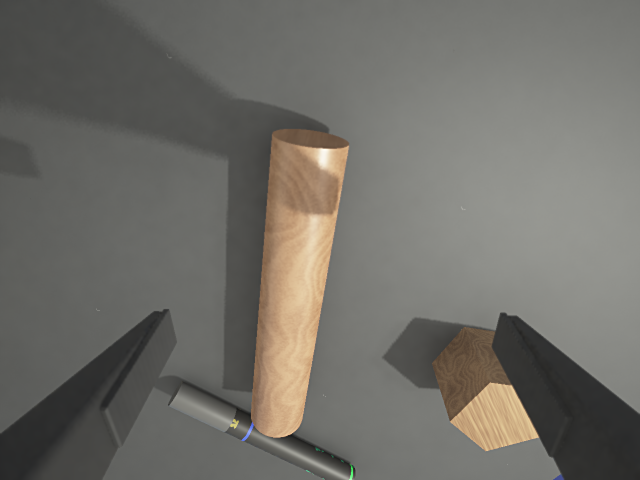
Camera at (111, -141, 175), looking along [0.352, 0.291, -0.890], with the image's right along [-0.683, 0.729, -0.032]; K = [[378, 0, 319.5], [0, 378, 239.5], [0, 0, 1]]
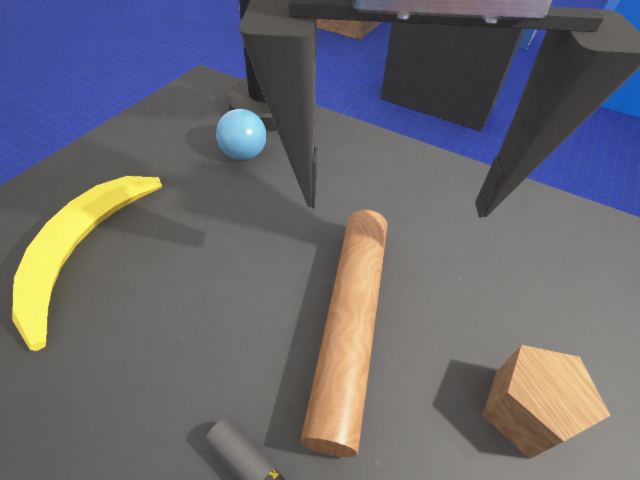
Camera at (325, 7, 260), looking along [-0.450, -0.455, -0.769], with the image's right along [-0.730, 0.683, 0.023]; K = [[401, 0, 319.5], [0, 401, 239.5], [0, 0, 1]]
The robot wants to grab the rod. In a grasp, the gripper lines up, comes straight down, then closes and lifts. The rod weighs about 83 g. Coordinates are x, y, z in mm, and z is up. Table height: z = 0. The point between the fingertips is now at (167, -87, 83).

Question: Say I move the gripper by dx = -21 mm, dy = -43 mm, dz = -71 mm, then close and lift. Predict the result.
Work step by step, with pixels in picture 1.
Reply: Open fingertips: (178, 135) and (413, 134)
Their height above the table: 12 mm
Way in: clear.
The fingers overlap it by 20 mm from their tips.
Width at the pads: 32 mm
Once gripped, the pads press on it head-on.
Weight: about 83 g
Center of mass: (290, 303), 84 mm horizontally from the middle of where it's gripped
The pads can hold that.
Answer: It's held firmly, and lifts cleanly.

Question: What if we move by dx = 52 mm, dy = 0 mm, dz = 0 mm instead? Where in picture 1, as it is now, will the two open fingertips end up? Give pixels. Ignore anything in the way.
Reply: (96, 405) and (371, 410)

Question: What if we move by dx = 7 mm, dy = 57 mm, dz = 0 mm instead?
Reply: (293, 421) and (573, 427)

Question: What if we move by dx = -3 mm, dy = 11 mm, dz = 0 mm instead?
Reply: (206, 339) and (522, 343)

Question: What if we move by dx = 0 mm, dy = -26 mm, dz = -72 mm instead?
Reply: (185, 193) and (401, 193)

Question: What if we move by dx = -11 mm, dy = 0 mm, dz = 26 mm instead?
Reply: (159, 368) and (576, 375)

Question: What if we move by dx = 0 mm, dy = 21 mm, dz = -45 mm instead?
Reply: (252, 284) and (483, 286)

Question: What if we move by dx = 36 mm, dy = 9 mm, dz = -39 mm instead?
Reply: (179, 324) and (403, 327)

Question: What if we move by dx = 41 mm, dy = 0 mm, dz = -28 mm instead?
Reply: (145, 336) and (385, 339)
